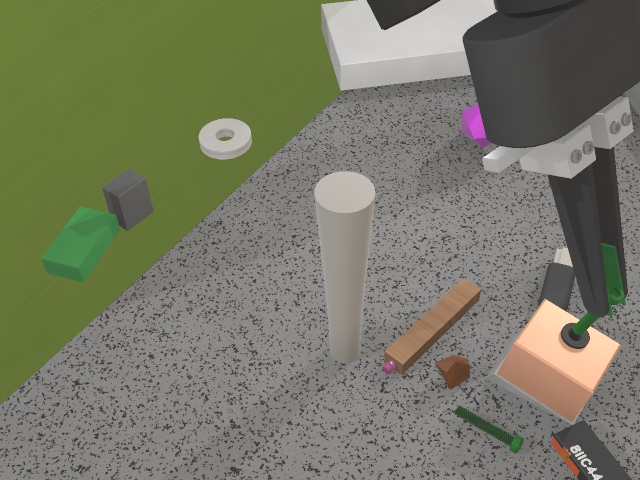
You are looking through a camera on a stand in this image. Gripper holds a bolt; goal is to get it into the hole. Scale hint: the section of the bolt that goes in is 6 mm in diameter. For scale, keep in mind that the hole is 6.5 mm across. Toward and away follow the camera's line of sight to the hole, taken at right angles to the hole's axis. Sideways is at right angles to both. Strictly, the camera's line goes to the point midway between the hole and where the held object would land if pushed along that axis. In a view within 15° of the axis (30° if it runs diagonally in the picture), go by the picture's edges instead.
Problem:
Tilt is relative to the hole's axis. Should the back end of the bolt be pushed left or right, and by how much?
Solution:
Left, 8°
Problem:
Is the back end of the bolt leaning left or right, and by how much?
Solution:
Right, 8°
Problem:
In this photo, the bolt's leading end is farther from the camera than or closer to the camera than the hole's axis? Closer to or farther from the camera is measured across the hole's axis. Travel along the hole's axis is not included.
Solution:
Closer
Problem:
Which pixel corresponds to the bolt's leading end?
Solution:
(577, 330)
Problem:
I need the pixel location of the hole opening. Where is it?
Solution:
(575, 334)
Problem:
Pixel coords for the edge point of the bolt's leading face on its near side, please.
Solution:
(575, 334)
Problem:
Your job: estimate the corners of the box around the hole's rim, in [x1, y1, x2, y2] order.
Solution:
[569, 329, 582, 340]
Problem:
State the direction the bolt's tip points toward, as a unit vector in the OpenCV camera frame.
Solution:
[-0.23, 0.56, 0.79]
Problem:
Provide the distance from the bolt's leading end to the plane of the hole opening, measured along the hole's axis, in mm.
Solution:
13.0
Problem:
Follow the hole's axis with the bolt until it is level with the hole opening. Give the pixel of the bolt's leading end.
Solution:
(569, 343)
